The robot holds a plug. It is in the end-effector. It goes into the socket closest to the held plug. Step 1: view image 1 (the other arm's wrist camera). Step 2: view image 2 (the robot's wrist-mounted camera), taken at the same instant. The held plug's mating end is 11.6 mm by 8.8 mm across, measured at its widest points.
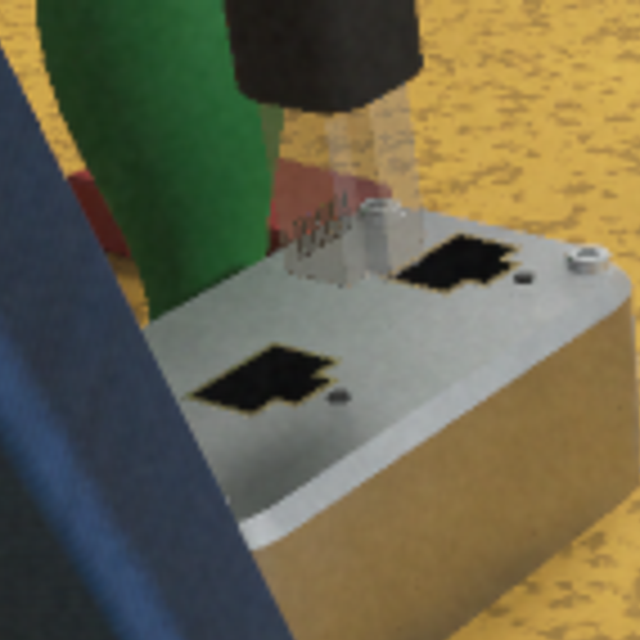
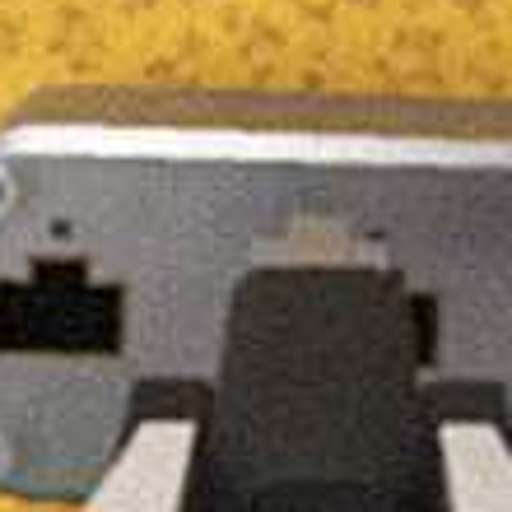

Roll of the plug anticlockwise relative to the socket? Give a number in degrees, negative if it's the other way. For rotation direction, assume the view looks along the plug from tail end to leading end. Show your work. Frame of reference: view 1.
Across its leading end, its midline runs from (316, 248) to (398, 266)
Matched to the socket, that would run from (317, 248) to (398, 266)
So it's rolled about 1° anticlockwise
Final answer: +1
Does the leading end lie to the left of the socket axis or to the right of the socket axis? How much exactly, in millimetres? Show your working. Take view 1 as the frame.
Leading end at (357, 257), socket at (263, 378)
Gap along the axis ≈ 11.0 mm
Pushed straight in, it lands at (373, 375)
Its miss has a component of 109.0 px to the right
Scale that way ≈ 11.27 px/mm
Offset = 109.0 / 11.27 = 9.7 mm
Final answer: right, 9.7 mm
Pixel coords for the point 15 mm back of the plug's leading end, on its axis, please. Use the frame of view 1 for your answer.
(332, 82)
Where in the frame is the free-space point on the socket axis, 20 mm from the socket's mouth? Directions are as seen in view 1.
(227, 157)
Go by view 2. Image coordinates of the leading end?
(318, 277)
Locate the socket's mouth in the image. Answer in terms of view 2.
(372, 328)
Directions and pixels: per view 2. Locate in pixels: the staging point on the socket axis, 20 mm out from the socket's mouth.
(379, 412)
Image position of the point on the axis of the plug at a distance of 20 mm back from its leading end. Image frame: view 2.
(317, 362)
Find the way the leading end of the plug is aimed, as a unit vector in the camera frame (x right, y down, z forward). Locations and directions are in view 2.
[0.00, -0.09, 1.00]
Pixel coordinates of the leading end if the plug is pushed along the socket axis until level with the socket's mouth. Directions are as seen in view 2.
(318, 240)
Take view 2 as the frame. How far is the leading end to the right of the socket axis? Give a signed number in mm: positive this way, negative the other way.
-4.7
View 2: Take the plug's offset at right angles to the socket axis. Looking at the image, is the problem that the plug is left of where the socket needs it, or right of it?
It's left of it.
